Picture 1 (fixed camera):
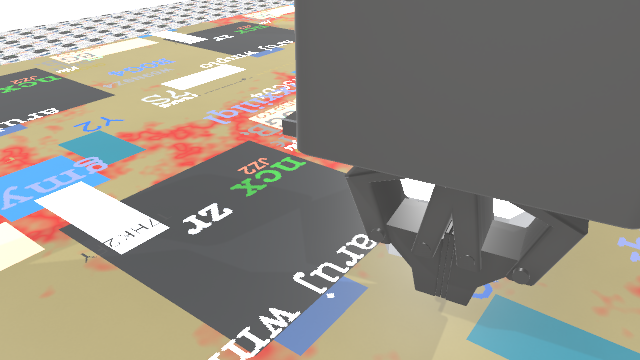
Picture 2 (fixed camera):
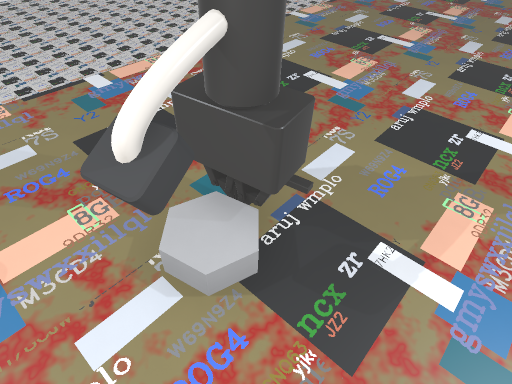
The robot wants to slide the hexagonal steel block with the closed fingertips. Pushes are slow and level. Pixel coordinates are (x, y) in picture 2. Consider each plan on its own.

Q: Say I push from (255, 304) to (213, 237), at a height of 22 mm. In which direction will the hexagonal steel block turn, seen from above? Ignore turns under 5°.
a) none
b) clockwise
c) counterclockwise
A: a

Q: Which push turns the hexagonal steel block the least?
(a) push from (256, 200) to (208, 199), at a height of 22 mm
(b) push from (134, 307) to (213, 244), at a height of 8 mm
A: (b)

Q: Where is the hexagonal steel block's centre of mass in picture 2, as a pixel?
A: (212, 239)

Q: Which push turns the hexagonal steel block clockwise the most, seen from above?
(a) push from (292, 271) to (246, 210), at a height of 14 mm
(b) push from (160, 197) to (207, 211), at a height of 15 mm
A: (b)
